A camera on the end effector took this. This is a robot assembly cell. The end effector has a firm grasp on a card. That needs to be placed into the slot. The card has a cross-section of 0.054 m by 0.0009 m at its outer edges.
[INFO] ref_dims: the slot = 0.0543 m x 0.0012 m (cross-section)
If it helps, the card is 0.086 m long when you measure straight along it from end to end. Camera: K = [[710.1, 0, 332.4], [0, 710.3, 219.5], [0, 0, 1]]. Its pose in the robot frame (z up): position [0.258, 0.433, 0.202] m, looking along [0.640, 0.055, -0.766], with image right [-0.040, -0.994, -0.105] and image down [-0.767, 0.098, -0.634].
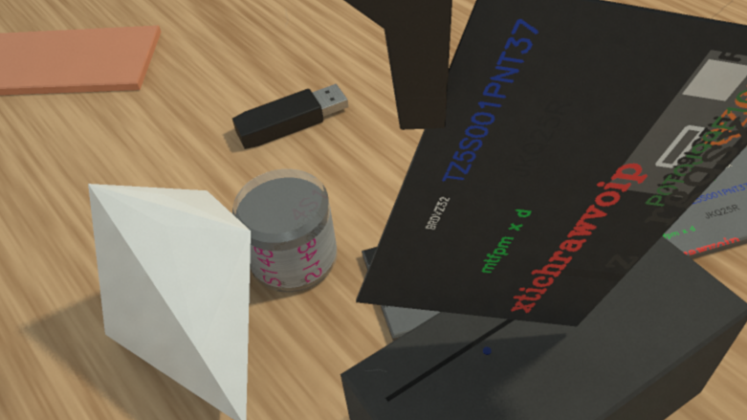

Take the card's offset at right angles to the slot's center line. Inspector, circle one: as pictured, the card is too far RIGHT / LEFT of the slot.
Left
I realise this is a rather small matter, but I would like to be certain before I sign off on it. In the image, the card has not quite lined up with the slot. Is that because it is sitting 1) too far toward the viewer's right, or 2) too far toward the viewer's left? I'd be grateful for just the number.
2
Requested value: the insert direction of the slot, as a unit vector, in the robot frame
[0.00, 0.00, -1.00]
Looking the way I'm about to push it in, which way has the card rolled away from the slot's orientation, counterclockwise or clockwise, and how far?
Clockwise, 33°.
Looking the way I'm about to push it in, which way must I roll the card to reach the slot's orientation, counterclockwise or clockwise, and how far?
Counterclockwise, 33°.
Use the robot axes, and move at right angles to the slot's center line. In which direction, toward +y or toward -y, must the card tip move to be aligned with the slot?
-y
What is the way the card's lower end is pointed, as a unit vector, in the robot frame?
[0.05, 0.28, -0.96]
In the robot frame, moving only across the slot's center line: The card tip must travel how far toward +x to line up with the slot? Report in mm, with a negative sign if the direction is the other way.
-1.5
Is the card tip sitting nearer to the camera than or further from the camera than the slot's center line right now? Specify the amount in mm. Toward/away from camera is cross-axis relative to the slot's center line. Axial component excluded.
0.8 mm further
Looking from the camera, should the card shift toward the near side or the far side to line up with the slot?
Near side
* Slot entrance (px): x=477, y=341
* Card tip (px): x=468, y=313
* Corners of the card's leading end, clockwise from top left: x=361, y=300, x=570, y=323, x=571, y=326, x=361, y=303
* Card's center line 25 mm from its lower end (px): x=507, y=254
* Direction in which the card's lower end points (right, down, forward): [-0.18, 0.59, 0.78]
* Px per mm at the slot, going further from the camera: 3.6
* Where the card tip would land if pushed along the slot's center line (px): x=466, y=336
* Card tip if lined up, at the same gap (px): x=480, y=318
